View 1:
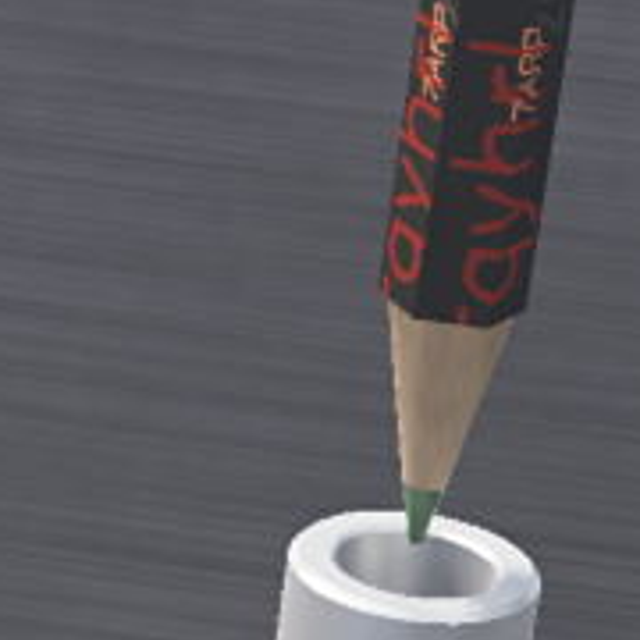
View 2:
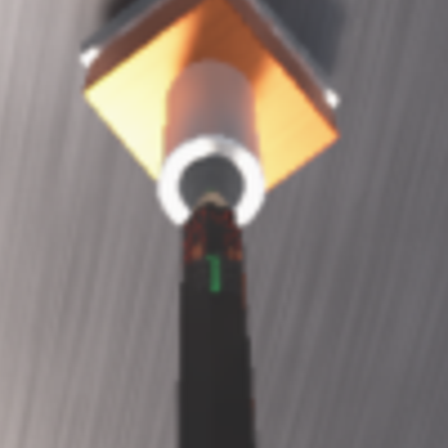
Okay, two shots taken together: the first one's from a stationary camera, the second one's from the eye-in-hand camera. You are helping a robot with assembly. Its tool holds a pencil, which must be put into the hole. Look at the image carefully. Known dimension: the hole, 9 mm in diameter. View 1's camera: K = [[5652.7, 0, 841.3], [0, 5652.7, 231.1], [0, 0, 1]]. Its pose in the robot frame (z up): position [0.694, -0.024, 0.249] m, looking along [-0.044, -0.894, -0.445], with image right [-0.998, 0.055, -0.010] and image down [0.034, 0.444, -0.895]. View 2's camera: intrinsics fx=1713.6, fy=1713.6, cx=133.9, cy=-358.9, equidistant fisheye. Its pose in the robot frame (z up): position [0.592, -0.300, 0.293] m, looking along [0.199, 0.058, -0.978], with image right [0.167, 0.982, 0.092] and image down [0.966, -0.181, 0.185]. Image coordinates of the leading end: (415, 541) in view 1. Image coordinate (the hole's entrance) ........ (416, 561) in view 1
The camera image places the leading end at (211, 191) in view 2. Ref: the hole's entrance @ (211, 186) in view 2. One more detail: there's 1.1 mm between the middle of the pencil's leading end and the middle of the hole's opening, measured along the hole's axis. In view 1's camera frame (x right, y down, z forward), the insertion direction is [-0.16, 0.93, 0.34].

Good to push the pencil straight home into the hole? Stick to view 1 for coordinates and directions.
Yes. It's lined up and straight, so slide it straight in.
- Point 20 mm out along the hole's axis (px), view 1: (467, 218)
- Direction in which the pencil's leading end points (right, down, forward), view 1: [-0.16, 0.93, 0.34]
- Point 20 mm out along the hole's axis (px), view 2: (213, 243)
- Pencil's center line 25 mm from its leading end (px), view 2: (213, 263)
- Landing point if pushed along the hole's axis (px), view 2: (211, 188)
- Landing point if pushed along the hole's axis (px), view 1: (412, 560)
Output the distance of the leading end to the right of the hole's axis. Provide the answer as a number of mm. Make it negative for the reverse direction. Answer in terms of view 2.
-0.1
